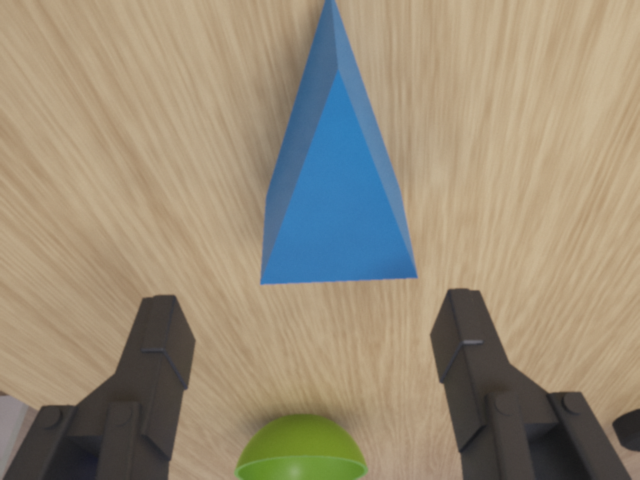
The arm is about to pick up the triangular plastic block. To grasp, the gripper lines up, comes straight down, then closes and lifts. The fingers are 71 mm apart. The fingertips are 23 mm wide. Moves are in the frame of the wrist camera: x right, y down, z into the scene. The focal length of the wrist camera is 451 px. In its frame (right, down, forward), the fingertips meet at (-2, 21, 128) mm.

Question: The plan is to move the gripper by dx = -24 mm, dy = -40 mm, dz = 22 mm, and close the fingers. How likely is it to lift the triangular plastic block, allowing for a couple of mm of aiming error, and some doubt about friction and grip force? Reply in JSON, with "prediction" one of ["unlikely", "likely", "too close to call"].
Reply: {"prediction": "unlikely"}

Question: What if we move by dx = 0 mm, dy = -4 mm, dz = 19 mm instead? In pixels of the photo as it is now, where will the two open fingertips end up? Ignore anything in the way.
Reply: (204, 296) and (422, 291)

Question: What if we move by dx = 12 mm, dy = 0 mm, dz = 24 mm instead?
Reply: (244, 306) and (454, 301)

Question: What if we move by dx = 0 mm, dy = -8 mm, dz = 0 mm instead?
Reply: (187, 290) and (437, 284)

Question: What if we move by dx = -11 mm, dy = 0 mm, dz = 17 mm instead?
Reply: (168, 309) and (389, 304)

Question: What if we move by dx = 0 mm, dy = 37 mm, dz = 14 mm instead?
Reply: (199, 430) and (426, 424)

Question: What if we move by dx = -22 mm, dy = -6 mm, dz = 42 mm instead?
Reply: (161, 283) and (350, 279)

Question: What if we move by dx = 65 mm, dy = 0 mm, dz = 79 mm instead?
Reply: (380, 288) and (533, 285)
